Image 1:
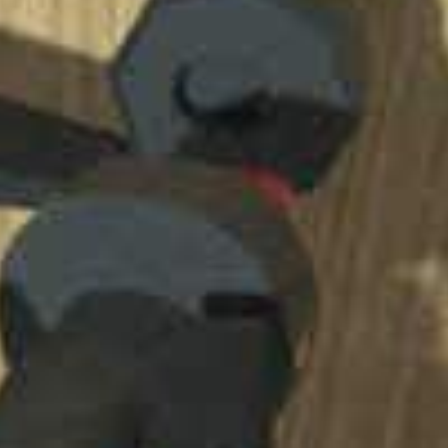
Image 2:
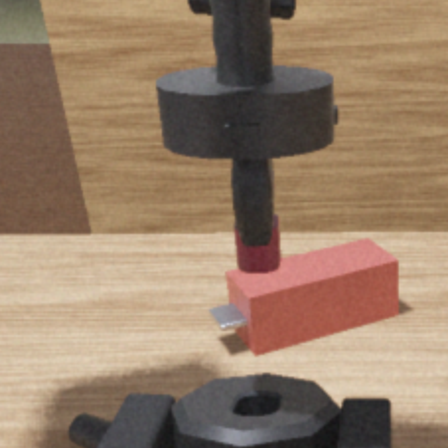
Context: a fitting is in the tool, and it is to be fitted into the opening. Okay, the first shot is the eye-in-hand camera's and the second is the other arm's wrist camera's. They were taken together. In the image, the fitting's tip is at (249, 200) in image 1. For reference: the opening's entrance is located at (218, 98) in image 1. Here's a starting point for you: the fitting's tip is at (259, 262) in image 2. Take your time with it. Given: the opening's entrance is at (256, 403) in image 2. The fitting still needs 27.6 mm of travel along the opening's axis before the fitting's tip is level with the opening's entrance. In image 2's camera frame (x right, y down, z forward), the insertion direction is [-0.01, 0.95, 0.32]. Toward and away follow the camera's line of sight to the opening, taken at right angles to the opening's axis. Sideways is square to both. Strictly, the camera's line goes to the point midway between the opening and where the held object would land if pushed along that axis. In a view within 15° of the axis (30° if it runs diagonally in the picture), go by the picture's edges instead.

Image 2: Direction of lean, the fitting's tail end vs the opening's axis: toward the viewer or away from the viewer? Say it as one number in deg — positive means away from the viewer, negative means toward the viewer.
-9

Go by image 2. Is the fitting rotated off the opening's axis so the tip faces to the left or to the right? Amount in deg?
Right, 2°

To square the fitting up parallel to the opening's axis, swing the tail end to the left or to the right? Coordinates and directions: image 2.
Right

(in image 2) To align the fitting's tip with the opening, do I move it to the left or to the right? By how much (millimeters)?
Left, 1.7 mm

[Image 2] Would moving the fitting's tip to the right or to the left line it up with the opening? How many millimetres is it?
Left, 1.7 mm

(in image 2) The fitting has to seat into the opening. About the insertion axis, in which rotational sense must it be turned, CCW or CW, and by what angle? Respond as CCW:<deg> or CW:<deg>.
CW:6

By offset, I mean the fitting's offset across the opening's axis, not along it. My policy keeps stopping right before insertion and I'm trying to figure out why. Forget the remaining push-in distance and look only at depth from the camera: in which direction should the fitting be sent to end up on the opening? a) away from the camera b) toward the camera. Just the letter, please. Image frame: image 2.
b

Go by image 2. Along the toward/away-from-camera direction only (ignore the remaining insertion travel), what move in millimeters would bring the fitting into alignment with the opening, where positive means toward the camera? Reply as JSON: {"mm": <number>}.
{"mm": 8.5}

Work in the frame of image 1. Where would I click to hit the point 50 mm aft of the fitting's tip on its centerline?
(86, 402)

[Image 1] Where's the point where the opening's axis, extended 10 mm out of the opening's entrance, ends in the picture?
(205, 128)

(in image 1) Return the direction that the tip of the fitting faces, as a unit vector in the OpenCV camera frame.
[0.28, -0.40, 0.87]

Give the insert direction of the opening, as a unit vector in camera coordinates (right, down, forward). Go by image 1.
[0.12, -0.45, 0.89]

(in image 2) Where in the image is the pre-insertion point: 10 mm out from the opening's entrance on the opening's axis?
(254, 357)

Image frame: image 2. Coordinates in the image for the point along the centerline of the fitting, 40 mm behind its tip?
(244, 57)

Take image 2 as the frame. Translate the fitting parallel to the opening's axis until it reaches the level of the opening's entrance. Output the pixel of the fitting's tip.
(264, 387)

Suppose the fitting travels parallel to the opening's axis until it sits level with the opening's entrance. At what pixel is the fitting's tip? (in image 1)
(280, 111)
